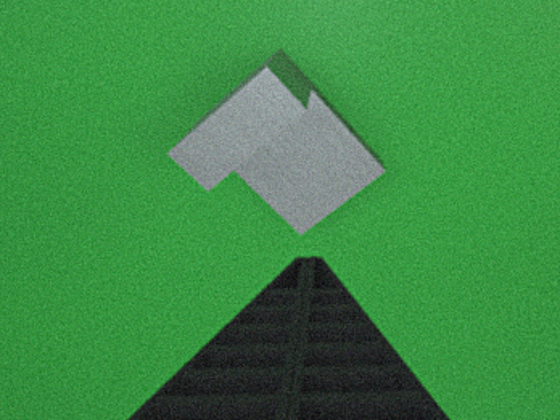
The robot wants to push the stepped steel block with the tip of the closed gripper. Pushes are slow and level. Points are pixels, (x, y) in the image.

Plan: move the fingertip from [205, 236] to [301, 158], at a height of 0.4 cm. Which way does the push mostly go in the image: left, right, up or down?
right

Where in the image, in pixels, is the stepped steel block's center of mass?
[272, 135]

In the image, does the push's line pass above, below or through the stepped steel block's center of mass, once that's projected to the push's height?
Below it

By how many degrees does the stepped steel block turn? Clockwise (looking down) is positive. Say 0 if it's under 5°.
-36
